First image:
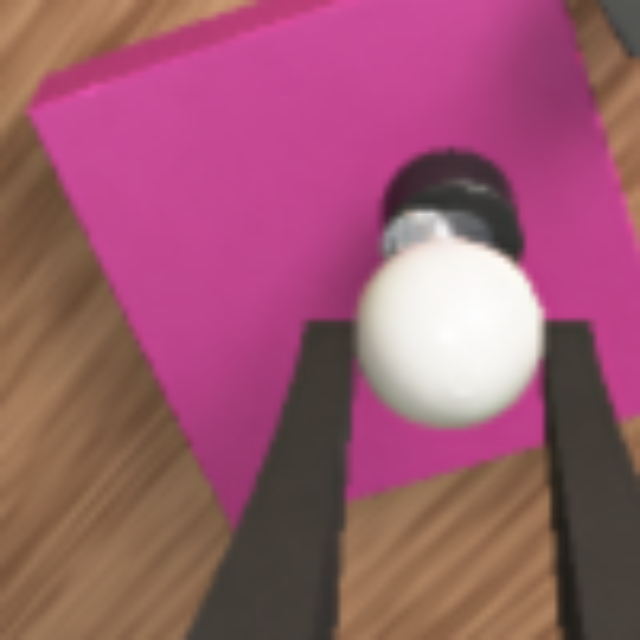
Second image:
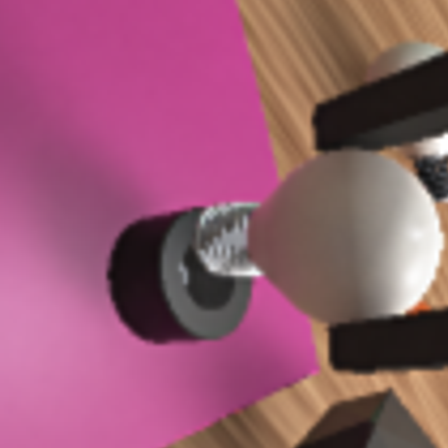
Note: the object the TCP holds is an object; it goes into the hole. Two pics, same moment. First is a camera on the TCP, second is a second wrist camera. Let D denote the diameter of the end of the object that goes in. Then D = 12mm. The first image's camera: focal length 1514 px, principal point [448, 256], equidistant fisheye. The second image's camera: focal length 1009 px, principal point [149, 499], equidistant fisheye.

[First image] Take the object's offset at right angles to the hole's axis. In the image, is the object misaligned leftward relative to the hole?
Yes
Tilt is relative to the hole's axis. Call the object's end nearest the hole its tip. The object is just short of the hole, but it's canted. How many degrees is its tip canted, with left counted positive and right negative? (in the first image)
+6.2°
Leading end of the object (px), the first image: [417, 243]
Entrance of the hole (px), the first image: [453, 247]
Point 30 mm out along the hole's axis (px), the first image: [468, 349]
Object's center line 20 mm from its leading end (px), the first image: [439, 307]
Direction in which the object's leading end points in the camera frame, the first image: [-0.17, -0.47, 0.87]
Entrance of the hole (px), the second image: [209, 273]
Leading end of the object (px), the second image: [217, 239]
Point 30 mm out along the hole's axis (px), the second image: [356, 254]
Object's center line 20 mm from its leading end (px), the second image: [312, 238]
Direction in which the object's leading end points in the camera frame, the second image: [-0.67, -0.17, 0.72]
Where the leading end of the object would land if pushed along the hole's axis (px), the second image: [214, 239]
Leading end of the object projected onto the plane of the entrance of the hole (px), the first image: [417, 241]
